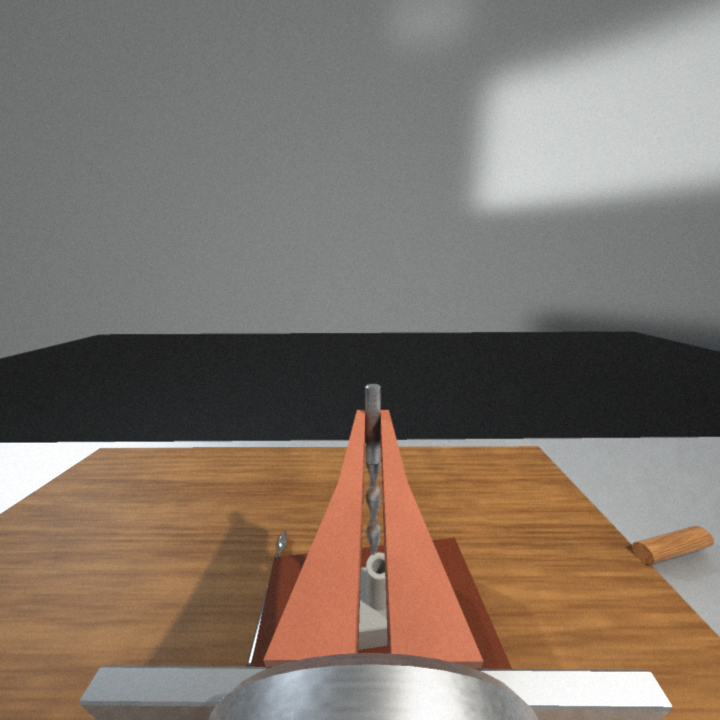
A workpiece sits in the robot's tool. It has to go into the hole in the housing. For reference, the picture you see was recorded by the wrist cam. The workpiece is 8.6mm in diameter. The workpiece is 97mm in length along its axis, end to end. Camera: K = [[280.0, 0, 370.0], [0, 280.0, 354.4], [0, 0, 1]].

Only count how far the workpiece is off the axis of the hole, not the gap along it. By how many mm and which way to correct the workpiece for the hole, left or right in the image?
4 mm right
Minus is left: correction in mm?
4 mm
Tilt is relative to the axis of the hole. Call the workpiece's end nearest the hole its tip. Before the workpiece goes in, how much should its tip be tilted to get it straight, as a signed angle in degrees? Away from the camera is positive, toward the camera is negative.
+10.7°
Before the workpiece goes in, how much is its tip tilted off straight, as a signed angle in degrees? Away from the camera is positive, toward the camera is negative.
-10.7°
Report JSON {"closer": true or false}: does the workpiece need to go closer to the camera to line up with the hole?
{"closer": false}
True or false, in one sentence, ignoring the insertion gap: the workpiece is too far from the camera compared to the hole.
False, it is not too far from the camera.
